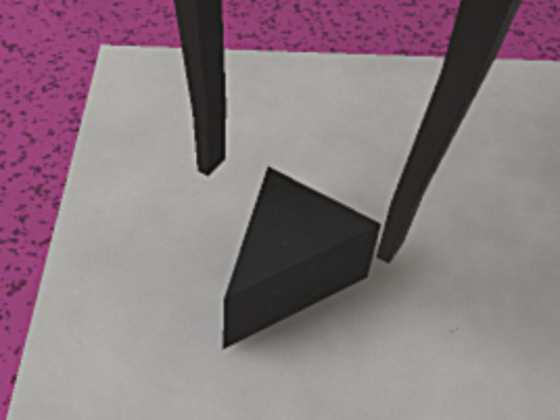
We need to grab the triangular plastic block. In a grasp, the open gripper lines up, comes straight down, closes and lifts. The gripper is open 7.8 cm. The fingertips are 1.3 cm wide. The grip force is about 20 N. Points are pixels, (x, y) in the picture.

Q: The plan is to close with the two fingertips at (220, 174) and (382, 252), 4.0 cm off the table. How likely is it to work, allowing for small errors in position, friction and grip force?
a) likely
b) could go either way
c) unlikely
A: c
